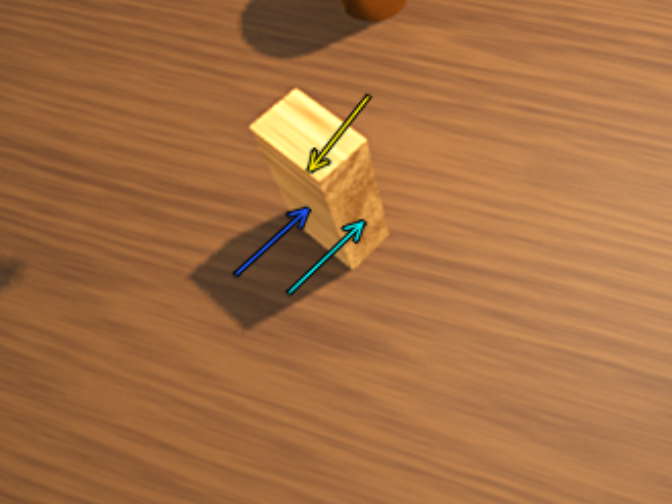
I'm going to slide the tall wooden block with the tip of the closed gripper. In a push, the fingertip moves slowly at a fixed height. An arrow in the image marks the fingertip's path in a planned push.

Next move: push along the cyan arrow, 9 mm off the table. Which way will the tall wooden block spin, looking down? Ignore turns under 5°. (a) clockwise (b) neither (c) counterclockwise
c
